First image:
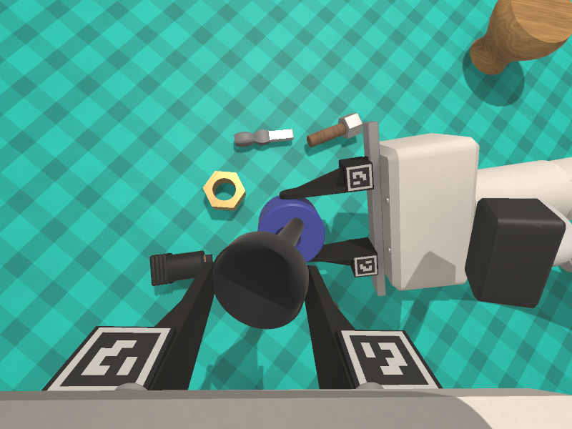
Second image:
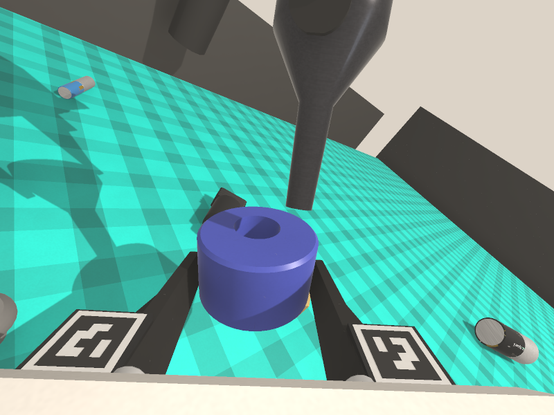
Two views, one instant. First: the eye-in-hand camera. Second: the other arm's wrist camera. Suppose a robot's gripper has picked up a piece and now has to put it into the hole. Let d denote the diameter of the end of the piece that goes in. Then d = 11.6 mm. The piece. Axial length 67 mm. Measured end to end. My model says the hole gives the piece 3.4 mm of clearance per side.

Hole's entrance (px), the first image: (287, 239)
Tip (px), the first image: (296, 225)
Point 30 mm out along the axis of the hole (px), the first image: (290, 261)
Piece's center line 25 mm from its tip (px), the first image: (285, 241)
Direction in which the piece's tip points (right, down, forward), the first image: [0.26, -0.30, 0.92]
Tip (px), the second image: (298, 208)
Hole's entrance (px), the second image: (257, 226)
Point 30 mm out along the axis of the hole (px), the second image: (263, 150)
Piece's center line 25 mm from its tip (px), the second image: (310, 135)
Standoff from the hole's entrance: 13 mm
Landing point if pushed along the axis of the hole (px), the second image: (294, 238)
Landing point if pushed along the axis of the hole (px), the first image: (294, 217)

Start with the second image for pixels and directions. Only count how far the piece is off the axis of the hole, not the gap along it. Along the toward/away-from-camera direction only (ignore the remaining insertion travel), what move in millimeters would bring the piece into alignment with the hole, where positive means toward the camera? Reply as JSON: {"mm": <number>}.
{"mm": -6}

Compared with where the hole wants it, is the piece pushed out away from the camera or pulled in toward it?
Pulled in

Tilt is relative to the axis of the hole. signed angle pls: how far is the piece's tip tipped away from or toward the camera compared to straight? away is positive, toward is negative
-18°

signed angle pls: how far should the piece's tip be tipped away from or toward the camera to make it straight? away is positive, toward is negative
+18°

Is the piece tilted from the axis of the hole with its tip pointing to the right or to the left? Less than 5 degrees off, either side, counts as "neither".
neither

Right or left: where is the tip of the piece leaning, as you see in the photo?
left

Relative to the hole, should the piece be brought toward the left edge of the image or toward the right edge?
It should be brought toward the left edge.

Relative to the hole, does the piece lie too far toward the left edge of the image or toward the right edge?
It lies too far toward the right edge.

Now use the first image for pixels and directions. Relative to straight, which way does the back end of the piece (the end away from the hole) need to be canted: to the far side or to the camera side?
Far side

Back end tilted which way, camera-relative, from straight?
Toward the camera.
